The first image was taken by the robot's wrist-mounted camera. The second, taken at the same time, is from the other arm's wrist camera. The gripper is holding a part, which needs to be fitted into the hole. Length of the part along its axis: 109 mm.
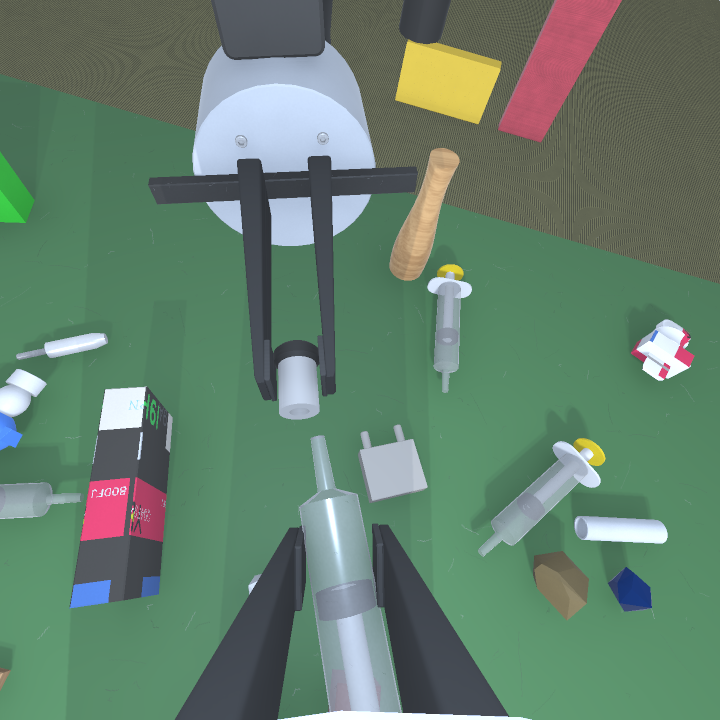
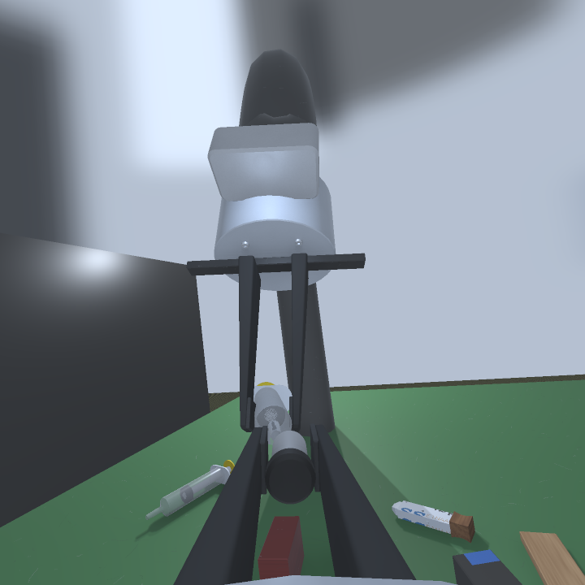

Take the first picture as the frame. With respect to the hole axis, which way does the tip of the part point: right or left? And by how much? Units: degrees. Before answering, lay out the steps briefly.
Tip at (317, 437)
50 mm back along its center line: (348, 615)
If it were straight, that would be at (330, 622)
The difference has a component of 20.0 px right
At about 3.78 px/mm, that's 20.0 / 3.78 = 5.3 mm
Its rear end leans asin(5.3 / 50) = 6° that way, so its tip points left
=> left, 6 degrees
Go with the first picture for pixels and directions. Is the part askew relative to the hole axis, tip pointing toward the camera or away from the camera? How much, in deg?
toward, 7 degrees
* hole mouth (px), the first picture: (299, 411)
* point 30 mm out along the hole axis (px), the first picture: (304, 506)
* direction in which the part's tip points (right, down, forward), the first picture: [-0.21, -0.91, 0.37]
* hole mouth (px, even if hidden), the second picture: (289, 447)
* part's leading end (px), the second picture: (276, 435)
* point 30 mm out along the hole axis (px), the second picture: (288, 420)
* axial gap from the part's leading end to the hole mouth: 9.7 mm
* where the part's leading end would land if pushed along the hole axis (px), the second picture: (275, 446)
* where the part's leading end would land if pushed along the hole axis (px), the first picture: (315, 409)
